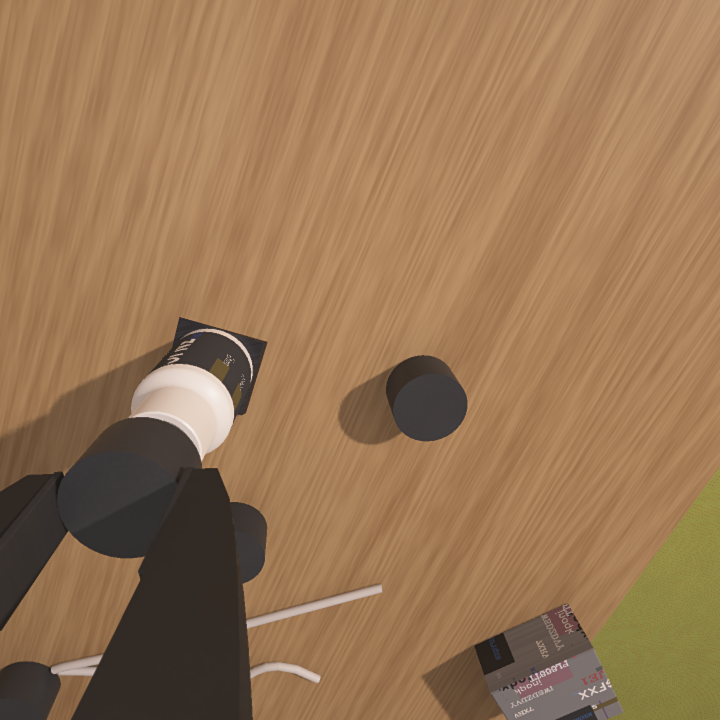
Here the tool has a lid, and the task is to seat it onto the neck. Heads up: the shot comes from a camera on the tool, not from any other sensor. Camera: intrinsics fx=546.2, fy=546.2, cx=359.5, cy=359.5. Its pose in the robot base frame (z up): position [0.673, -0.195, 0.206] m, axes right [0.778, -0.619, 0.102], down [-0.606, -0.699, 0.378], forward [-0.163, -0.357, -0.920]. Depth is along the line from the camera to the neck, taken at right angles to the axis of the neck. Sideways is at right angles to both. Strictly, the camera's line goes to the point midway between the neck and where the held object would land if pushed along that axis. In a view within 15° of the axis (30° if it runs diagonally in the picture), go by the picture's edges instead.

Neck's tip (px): (158, 450)
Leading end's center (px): (147, 466)
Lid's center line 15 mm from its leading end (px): (128, 496)
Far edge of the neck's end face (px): (139, 480)
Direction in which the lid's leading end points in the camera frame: [-0.06, -0.32, 0.95]
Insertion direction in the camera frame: [-0.02, -0.35, 0.94]
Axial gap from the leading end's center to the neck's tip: 8 mm
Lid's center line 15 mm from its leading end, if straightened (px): (126, 498)
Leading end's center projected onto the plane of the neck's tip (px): (156, 451)
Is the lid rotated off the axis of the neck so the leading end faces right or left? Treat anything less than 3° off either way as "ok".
ok
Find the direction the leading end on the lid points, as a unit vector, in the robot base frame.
[-0.01, -0.08, -1.00]
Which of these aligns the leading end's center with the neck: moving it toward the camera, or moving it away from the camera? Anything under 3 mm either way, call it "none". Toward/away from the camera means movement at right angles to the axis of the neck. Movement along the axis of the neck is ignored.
none
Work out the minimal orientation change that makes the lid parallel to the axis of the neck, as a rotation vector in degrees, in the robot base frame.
[0, -3, 0]
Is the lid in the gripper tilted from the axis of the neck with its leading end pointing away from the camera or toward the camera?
Away
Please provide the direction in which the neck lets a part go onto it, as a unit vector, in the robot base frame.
[0.05, -0.07, -1.00]
